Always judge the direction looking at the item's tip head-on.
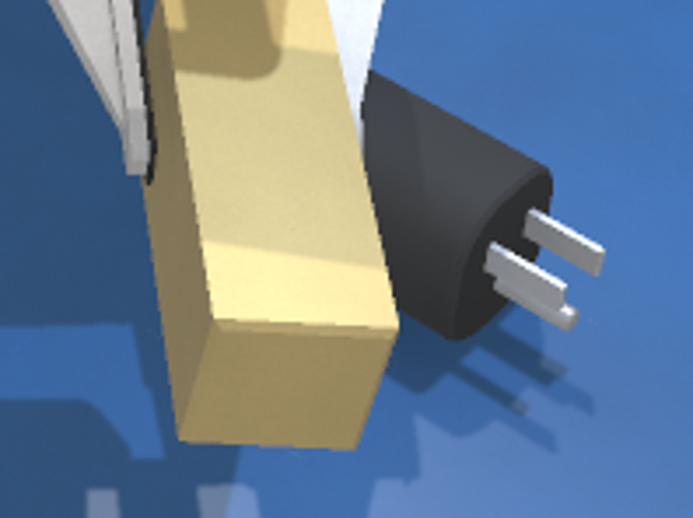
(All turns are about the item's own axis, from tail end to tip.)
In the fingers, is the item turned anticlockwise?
no
